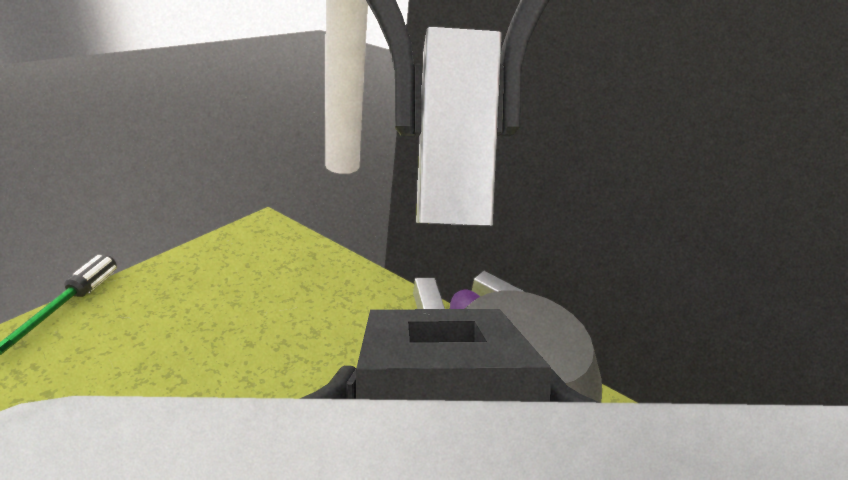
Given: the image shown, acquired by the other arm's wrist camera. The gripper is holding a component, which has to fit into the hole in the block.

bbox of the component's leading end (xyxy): [415, 222, 493, 225]
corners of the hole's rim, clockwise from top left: [408, 321], [474, 321], [487, 341], [409, 342]
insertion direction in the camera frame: [-0.01, 1.00, 0.10]
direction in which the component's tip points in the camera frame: [-0.04, 1.00, 0.03]
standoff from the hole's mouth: 31.6 mm
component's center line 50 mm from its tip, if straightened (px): [454, 42]
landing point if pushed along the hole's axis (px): [450, 331]

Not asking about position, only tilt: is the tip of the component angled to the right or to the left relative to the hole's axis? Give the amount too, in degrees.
left, 1.7 degrees

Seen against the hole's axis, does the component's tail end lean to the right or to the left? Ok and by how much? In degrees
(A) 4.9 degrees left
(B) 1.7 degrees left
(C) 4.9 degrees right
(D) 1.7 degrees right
D

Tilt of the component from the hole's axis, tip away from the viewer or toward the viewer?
toward

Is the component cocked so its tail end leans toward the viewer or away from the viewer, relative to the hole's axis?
away

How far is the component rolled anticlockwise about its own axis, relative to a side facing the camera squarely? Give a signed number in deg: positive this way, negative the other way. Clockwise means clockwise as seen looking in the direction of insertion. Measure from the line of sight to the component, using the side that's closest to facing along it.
6.6
